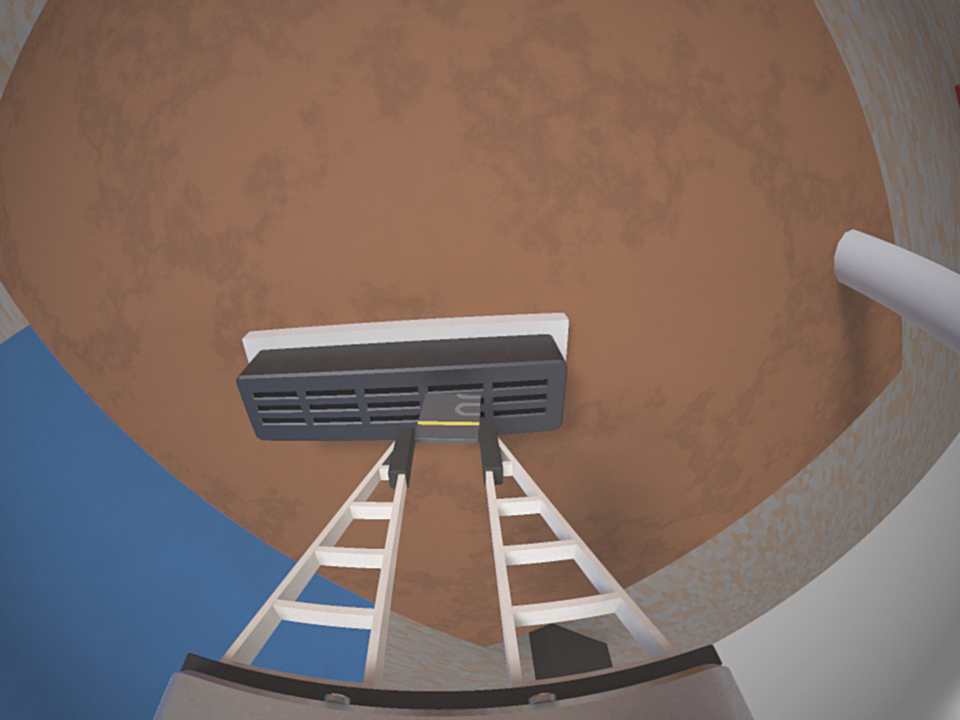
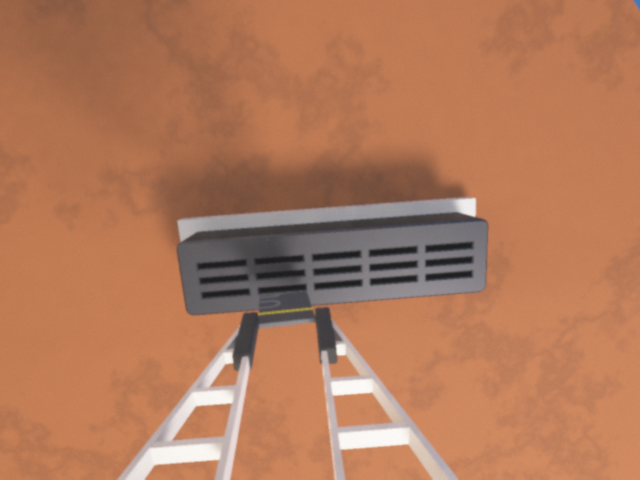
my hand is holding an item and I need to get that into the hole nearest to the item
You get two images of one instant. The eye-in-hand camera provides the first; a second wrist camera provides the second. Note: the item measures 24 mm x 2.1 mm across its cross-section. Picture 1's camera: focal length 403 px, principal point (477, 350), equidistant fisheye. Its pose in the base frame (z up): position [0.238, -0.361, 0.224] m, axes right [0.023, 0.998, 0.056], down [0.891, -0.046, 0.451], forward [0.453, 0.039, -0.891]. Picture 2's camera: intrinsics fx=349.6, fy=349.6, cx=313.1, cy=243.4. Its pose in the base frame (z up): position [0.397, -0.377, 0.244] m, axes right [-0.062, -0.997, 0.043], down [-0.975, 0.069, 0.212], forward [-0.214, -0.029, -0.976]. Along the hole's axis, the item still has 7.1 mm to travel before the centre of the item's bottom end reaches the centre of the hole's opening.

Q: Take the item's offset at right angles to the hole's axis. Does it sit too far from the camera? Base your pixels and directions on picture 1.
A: No.
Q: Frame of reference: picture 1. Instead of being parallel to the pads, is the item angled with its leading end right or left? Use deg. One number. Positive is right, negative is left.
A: +5
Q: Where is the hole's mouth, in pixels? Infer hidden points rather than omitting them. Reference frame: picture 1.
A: (455, 388)
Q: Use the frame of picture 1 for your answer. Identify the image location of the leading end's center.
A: (453, 395)
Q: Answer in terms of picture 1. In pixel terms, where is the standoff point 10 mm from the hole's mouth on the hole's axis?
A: (455, 400)
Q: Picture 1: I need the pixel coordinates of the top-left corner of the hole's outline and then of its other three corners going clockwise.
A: (427, 387), (482, 384), (482, 389), (428, 392)
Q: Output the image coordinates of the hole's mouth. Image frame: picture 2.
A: (282, 289)
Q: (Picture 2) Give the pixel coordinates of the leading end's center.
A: (283, 295)
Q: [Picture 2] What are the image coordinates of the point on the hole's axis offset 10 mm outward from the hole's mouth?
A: (281, 296)
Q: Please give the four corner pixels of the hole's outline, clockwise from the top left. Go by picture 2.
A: (258, 288), (305, 284), (306, 290), (258, 293)
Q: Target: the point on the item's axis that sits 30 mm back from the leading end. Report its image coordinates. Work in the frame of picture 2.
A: (287, 321)
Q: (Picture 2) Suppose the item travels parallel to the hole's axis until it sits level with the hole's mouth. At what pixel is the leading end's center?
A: (284, 290)
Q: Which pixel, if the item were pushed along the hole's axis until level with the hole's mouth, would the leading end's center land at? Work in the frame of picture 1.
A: (453, 387)
